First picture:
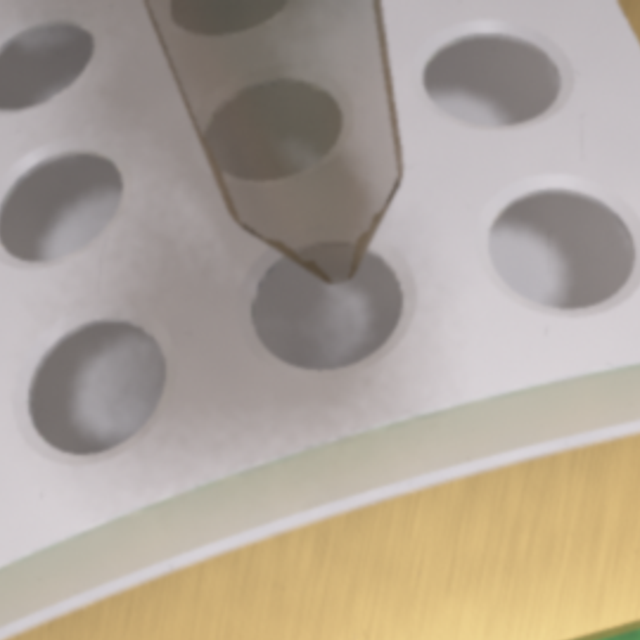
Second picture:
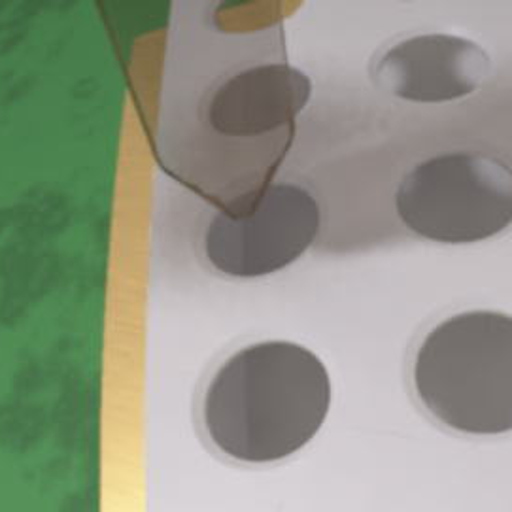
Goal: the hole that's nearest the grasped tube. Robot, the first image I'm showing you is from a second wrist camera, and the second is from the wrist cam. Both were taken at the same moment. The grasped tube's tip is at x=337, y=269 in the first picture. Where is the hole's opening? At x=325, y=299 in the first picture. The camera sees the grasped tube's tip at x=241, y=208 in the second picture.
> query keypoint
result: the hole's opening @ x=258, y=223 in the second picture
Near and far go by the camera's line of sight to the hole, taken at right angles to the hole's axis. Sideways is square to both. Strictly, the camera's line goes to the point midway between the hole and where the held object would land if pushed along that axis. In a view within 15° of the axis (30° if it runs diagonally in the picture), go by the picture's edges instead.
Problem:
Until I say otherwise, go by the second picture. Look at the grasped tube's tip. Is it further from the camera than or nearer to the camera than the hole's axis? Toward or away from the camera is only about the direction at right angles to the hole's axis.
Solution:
Nearer
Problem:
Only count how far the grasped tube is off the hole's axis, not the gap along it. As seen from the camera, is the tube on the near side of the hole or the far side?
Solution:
near
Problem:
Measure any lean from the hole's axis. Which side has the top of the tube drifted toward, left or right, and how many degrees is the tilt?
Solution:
Right, 11°
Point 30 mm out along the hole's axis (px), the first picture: x=301, y=191
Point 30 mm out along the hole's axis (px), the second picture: x=195, y=121
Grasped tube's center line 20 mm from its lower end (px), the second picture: x=222, y=131
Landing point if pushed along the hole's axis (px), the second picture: x=257, y=233
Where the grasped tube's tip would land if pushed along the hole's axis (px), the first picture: x=342, y=295
